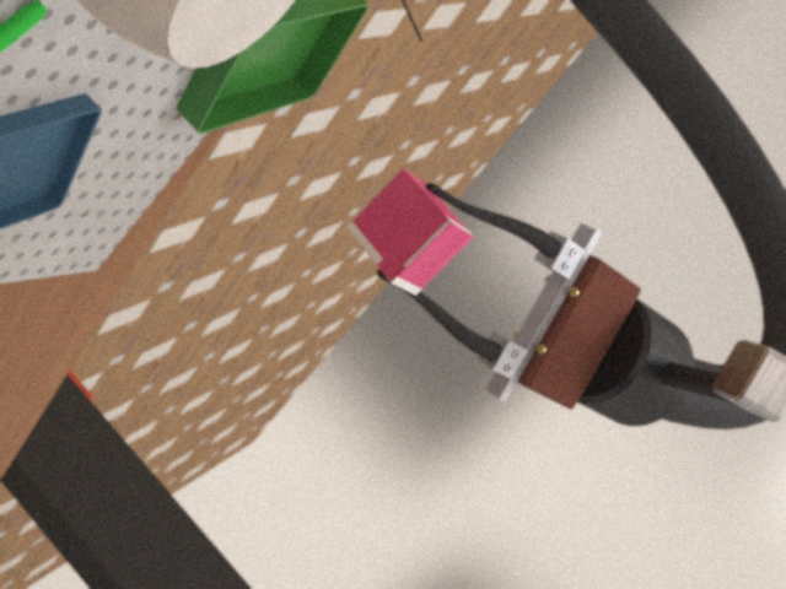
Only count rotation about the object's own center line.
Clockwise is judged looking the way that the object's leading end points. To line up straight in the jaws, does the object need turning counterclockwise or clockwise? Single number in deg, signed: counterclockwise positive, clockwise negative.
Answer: -18

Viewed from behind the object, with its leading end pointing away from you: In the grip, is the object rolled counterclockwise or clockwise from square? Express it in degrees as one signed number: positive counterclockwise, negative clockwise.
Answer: 18
